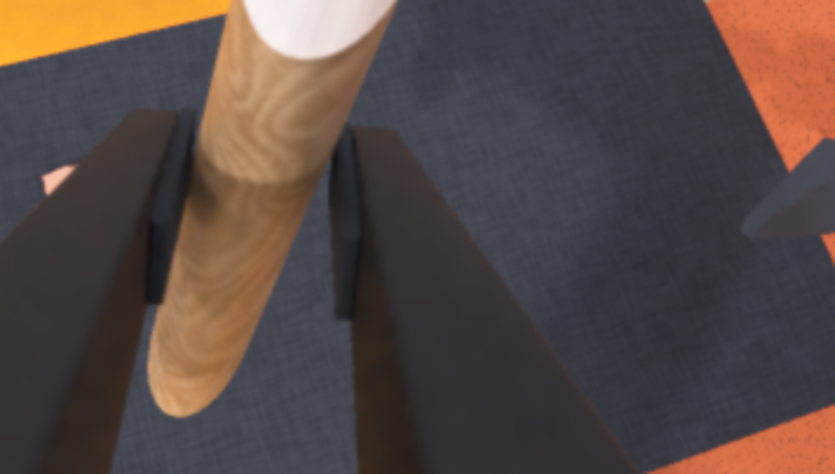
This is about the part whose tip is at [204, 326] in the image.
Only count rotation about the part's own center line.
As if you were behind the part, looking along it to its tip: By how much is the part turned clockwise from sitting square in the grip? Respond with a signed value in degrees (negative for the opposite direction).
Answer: +14.7
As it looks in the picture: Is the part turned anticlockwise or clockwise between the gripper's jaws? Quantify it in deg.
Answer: 14.7° clockwise
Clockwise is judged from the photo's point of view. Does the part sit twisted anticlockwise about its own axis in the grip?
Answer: No
